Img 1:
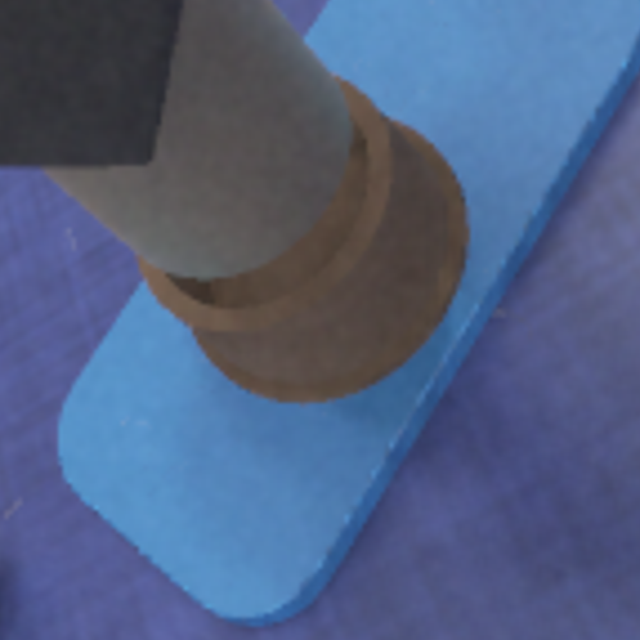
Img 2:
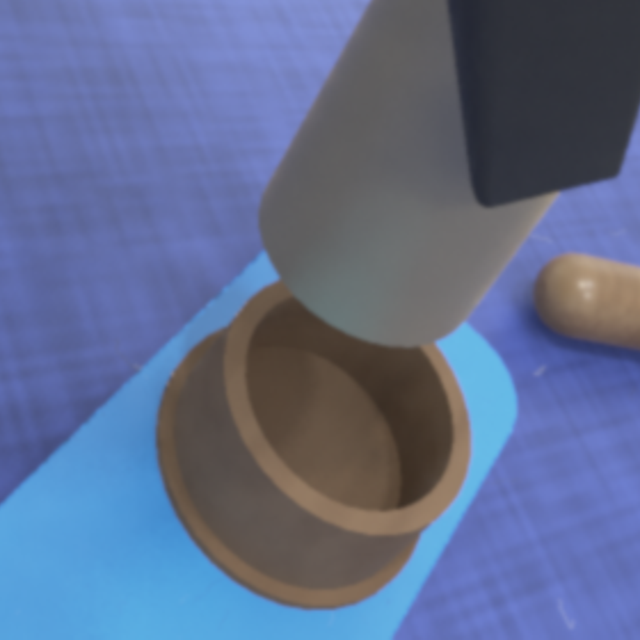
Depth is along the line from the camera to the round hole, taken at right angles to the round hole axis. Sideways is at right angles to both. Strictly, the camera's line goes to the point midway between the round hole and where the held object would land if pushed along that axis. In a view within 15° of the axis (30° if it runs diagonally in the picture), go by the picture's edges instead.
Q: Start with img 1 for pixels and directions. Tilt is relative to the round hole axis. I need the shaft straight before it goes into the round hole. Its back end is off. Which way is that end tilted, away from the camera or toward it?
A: Toward the camera.

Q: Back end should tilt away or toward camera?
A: away

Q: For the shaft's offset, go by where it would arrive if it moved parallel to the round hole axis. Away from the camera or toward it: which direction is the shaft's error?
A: Toward the camera.

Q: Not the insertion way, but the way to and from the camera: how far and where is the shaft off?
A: 11 mm too close to the camera
